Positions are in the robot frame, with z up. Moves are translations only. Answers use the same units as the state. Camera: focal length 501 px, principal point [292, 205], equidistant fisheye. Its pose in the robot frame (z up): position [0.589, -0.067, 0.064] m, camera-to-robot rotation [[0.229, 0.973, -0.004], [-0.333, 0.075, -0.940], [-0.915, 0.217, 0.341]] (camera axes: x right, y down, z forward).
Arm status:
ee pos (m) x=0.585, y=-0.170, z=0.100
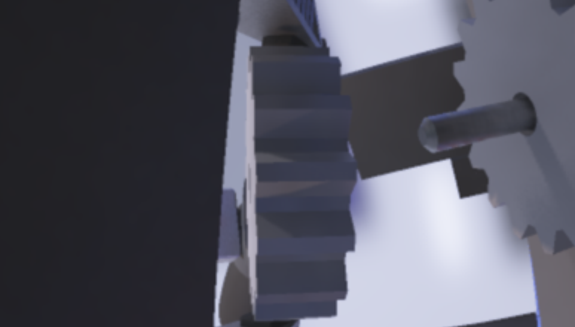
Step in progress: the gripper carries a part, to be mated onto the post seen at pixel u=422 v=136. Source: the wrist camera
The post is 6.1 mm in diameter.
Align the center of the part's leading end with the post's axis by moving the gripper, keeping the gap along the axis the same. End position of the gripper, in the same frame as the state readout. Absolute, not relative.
x=0.582, y=-0.152, z=0.091
